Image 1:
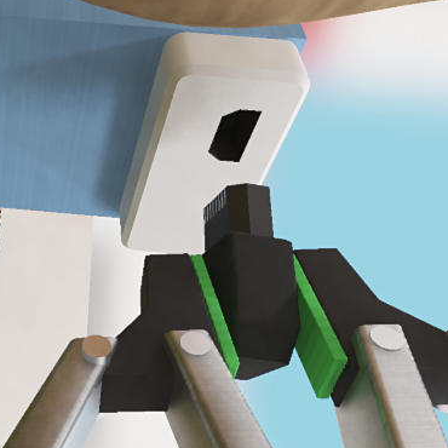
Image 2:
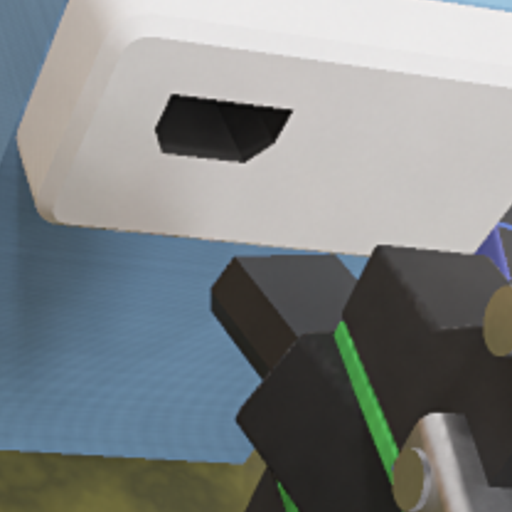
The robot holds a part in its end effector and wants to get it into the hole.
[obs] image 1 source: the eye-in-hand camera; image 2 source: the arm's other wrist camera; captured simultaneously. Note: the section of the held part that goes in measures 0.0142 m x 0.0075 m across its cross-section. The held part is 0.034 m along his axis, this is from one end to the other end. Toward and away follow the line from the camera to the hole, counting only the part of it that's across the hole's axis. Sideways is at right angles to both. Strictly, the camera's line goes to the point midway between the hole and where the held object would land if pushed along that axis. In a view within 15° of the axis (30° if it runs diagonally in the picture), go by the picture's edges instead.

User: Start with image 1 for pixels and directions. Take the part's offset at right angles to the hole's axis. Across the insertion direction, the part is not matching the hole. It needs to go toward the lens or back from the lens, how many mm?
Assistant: Back from the lens, 1.4 mm.
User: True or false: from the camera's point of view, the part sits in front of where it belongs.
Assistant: True
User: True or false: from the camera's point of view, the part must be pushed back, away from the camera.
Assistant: True
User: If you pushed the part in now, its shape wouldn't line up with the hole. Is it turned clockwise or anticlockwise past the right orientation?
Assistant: It's turned clockwise past it.
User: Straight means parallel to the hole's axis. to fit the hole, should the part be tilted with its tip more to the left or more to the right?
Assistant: left
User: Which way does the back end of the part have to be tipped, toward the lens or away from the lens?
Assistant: Toward the lens
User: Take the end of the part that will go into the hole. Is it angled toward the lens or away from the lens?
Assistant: Toward the lens
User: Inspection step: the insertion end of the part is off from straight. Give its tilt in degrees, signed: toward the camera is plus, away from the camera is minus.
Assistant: 15°
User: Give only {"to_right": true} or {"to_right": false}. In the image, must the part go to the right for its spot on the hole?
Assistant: {"to_right": true}
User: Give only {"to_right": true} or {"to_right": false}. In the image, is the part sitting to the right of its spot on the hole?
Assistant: {"to_right": false}
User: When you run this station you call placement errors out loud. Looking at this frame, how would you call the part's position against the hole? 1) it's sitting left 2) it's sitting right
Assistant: 1
